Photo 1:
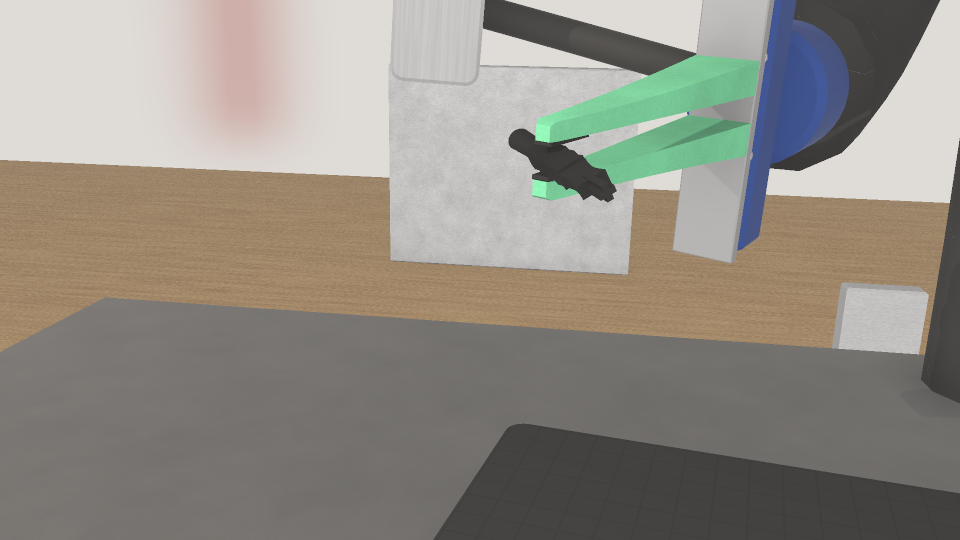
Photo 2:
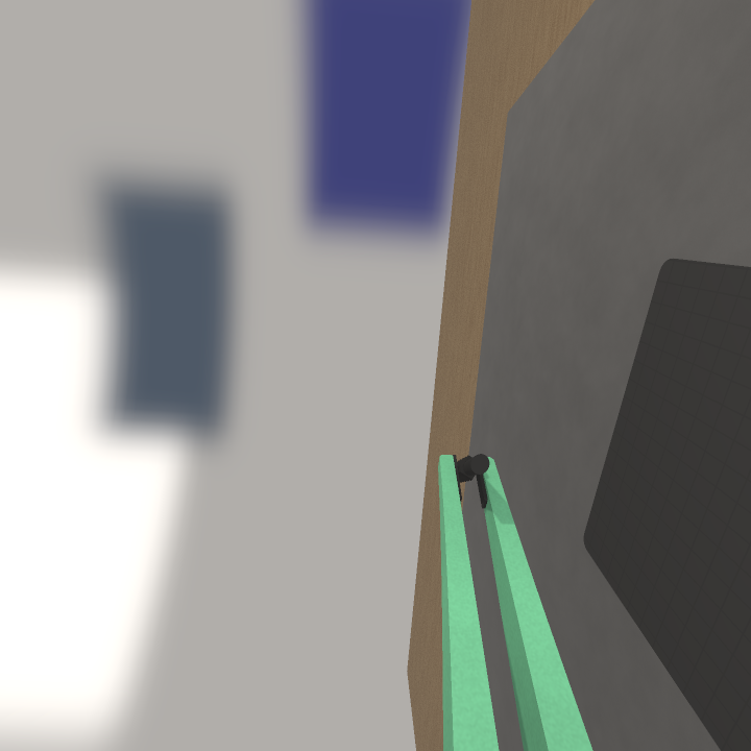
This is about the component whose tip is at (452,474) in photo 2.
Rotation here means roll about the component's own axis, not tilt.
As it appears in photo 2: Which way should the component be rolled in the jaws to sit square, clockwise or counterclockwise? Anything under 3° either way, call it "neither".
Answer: counterclockwise
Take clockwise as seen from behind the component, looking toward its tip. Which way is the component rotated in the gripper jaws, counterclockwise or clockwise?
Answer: clockwise
